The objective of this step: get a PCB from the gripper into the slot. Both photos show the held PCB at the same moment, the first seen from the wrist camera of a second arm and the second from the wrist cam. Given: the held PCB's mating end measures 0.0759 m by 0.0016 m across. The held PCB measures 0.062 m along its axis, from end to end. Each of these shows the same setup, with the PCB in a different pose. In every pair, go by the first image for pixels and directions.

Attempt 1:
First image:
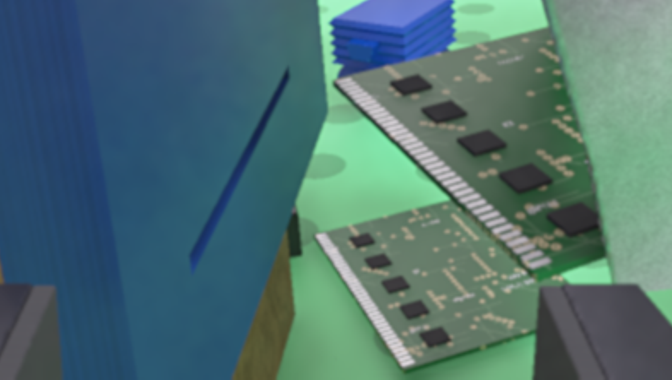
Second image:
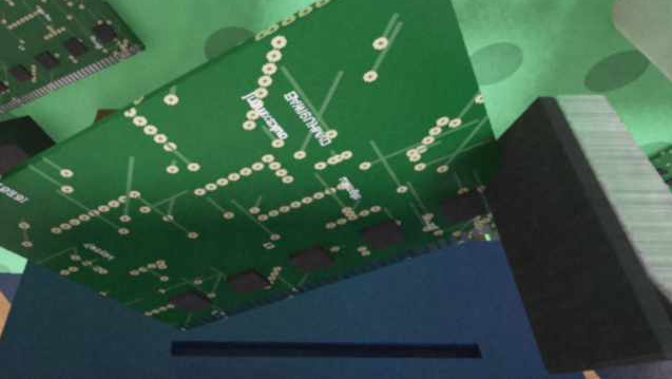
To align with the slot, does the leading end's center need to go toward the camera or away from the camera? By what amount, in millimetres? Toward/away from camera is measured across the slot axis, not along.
Toward, 4.8 mm

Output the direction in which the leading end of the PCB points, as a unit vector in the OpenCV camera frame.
[-0.92, 0.19, -0.33]

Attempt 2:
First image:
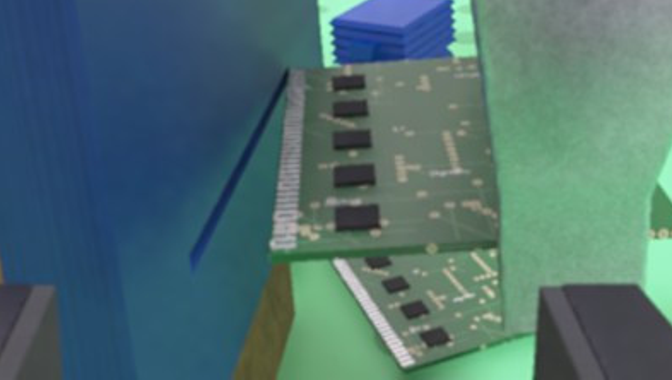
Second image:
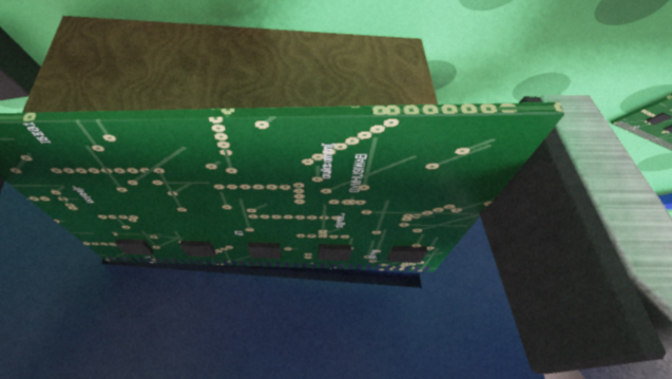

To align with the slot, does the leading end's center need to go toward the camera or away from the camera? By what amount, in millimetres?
Toward, 0.1 mm

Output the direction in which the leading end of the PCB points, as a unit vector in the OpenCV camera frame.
[-1.00, 0.08, 0.05]
